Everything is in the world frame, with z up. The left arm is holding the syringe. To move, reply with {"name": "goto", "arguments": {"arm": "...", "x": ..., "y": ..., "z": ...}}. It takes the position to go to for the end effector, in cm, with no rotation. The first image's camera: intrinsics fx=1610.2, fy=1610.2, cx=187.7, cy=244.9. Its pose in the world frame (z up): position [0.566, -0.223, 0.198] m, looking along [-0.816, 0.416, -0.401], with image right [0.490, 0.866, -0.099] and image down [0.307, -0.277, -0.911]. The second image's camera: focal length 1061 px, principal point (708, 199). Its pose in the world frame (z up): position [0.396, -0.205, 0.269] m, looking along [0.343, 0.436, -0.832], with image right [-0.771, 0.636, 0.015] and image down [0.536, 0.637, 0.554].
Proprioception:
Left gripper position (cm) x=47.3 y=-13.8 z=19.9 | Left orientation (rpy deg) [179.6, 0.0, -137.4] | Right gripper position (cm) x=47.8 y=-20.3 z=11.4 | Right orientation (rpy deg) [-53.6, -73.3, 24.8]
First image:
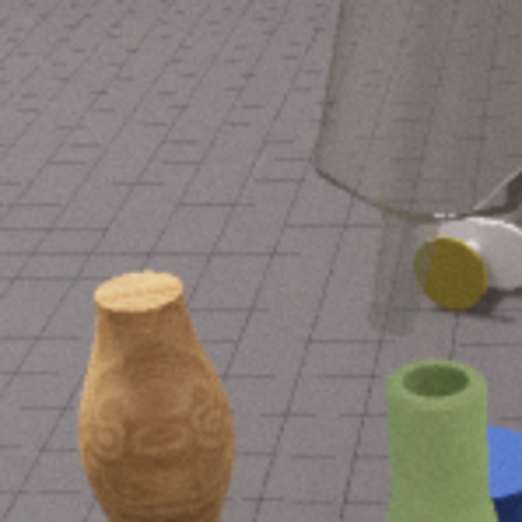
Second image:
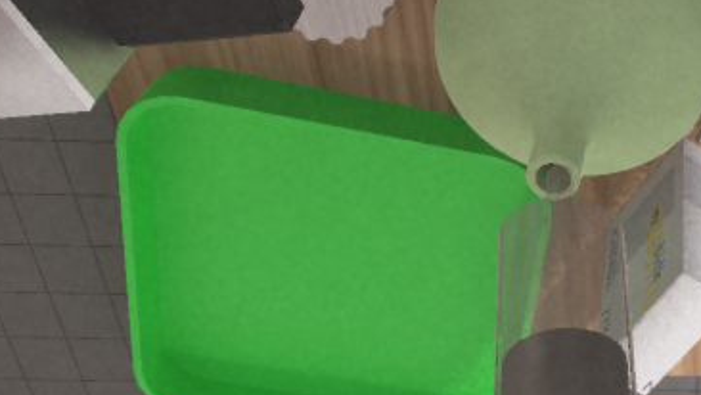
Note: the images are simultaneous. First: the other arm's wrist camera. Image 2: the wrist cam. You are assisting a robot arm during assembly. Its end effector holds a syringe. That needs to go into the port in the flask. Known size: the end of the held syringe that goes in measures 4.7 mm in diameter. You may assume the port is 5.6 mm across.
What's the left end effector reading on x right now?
47.3
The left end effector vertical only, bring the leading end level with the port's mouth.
{"name": "goto", "arguments": {"arm": "left", "x": 47.3, "y": -13.8, "z": 19.5}}
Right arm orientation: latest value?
[-53.6, -73.3, 24.8]
